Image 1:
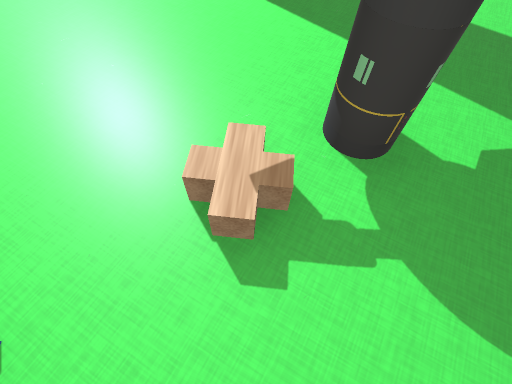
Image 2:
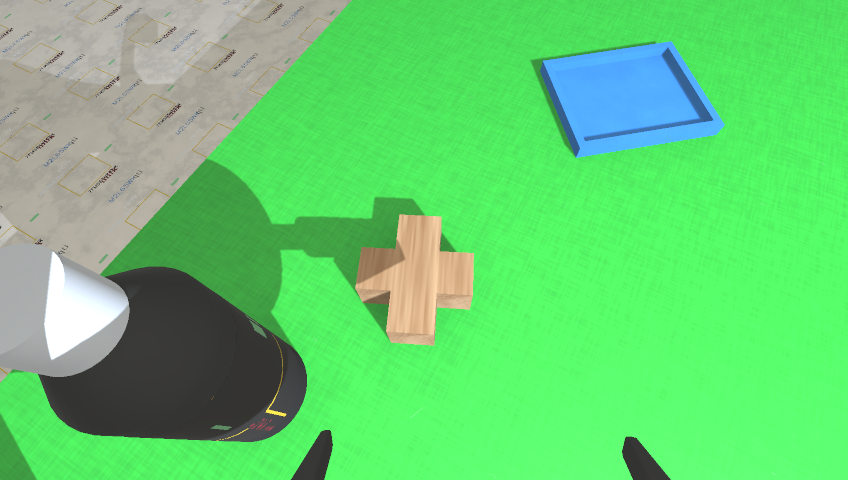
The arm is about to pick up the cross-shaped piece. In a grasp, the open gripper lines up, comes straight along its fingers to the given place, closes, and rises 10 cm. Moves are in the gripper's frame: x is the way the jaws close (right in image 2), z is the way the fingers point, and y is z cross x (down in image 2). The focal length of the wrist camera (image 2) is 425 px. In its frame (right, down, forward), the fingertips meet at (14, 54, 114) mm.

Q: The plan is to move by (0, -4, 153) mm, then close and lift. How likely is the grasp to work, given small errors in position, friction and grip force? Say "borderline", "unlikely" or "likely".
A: borderline
